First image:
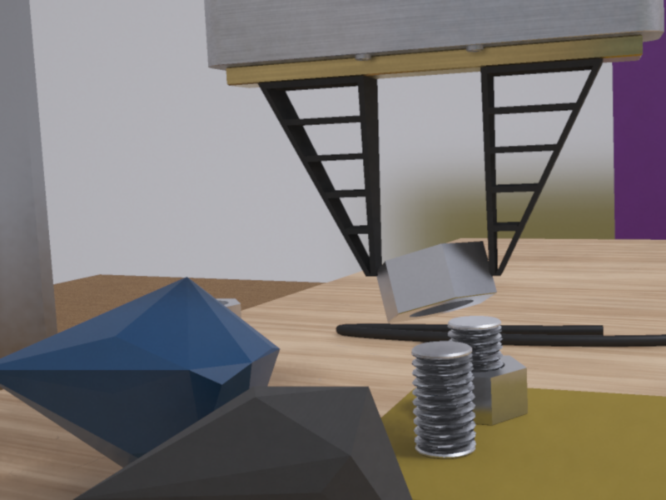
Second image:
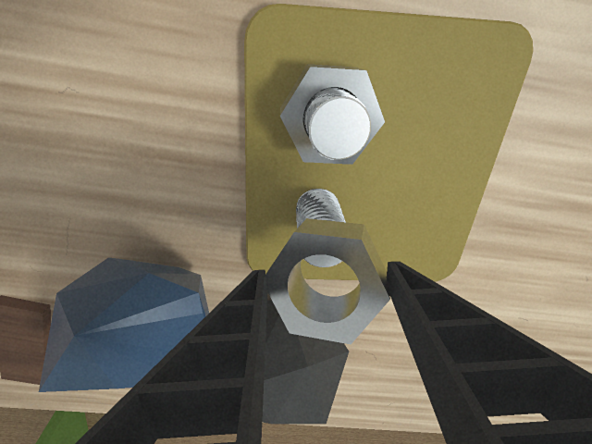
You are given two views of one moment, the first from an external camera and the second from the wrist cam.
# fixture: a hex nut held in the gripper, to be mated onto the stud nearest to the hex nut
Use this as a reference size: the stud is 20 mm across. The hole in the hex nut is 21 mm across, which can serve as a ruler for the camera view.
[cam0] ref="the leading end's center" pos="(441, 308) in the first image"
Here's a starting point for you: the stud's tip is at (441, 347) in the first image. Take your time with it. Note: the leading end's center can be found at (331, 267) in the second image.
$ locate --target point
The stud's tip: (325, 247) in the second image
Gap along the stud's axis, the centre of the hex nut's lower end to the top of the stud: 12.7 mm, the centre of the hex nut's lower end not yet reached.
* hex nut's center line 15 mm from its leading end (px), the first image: (429, 263)
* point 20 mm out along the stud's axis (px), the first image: (439, 285)
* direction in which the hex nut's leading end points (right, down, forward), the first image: [0.22, 0.95, -0.21]
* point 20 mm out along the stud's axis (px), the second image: (333, 281)
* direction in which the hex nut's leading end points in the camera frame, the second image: [0.24, -0.24, 0.94]
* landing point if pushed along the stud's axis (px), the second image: (326, 246)
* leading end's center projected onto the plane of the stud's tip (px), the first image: (442, 347)
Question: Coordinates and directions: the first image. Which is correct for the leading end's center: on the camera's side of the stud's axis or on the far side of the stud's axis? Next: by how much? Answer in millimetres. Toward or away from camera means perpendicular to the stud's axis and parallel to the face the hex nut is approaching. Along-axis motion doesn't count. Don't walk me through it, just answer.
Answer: camera's side, 0.1 mm
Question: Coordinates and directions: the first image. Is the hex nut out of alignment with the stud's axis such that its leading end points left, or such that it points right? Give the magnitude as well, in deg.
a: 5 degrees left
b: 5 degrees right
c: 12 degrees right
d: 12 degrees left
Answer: c
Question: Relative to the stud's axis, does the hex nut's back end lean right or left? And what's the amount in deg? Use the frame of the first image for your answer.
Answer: left, 12 degrees
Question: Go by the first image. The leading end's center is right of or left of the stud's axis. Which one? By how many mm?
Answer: right, 0.4 mm
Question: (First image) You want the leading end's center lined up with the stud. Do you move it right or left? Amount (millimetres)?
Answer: left, 0.4 mm
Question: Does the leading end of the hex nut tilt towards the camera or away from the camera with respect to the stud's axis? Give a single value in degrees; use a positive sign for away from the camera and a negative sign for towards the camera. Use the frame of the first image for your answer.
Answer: -17
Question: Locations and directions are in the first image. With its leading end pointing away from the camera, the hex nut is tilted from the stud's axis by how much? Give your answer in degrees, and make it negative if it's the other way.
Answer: -17
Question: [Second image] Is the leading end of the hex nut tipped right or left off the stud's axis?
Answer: right
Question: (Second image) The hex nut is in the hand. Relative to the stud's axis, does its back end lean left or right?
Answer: left
